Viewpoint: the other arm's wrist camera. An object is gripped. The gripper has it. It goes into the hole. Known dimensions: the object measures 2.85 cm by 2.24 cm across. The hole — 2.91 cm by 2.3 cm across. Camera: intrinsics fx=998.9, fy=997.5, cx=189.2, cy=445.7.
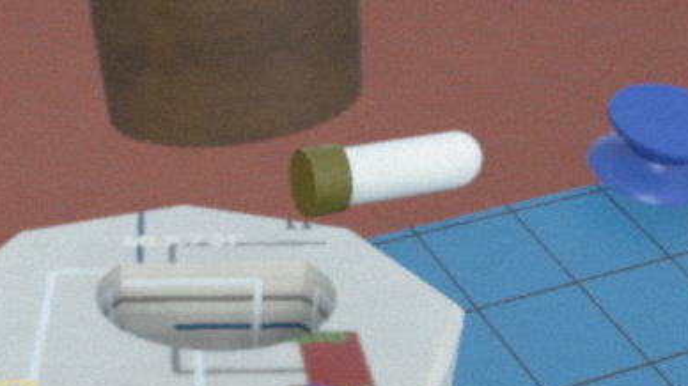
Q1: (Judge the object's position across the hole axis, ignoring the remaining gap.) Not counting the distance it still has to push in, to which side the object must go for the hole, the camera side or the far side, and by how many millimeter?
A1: To the camera side, 4.7 mm.
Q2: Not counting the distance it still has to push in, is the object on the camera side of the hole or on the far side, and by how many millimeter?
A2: On the far side, 4.7 mm.
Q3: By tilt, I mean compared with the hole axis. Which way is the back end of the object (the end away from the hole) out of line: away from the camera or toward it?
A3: Toward it
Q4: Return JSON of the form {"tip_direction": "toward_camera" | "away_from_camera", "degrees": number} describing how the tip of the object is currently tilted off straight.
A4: {"tip_direction": "away_from_camera", "degrees": 3}
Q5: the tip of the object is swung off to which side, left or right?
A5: right
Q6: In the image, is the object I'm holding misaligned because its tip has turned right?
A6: Yes
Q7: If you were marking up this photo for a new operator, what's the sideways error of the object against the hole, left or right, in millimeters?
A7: Right, 1.5 mm
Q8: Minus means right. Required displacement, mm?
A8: 1.5 mm
